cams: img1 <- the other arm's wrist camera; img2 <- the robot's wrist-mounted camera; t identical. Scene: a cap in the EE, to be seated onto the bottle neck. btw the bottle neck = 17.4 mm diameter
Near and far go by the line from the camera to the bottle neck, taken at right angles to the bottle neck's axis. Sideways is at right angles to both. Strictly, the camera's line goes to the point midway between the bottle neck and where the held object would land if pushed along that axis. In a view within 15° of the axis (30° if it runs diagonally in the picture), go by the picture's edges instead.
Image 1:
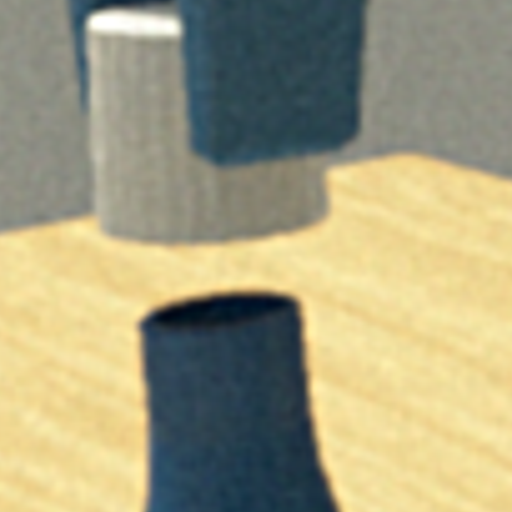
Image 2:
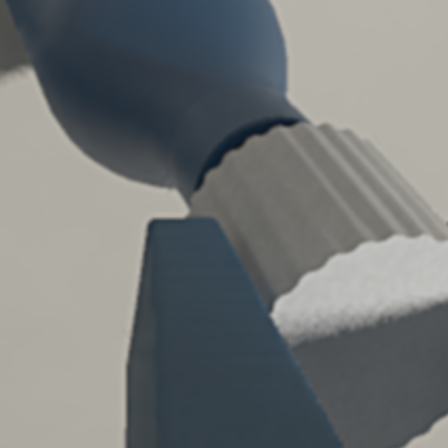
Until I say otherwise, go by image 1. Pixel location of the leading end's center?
[214, 221]
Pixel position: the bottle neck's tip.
[219, 310]
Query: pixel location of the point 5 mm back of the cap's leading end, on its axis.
[212, 172]
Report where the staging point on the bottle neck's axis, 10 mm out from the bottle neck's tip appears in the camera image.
[210, 214]
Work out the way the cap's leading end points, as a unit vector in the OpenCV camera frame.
[0.05, 1.00, 0.00]
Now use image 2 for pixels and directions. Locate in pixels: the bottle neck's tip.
[269, 192]
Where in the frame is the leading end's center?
[292, 232]
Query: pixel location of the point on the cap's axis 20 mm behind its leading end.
[367, 352]
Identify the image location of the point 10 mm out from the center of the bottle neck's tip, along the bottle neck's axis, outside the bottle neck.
[302, 235]
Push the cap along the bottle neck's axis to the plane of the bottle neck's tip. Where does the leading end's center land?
[262, 193]
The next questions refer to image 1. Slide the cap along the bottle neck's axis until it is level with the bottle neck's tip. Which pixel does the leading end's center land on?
[223, 311]
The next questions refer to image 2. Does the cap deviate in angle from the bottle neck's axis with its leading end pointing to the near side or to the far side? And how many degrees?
Near side, 1.2°
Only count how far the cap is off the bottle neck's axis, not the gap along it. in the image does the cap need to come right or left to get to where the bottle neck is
right
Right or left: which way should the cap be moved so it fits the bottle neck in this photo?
right
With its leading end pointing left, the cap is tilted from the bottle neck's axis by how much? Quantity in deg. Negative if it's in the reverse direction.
-2.2
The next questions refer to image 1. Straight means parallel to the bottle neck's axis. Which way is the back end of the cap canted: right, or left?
It's canted right.
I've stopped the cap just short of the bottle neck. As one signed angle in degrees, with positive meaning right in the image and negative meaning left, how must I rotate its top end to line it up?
-2.6°
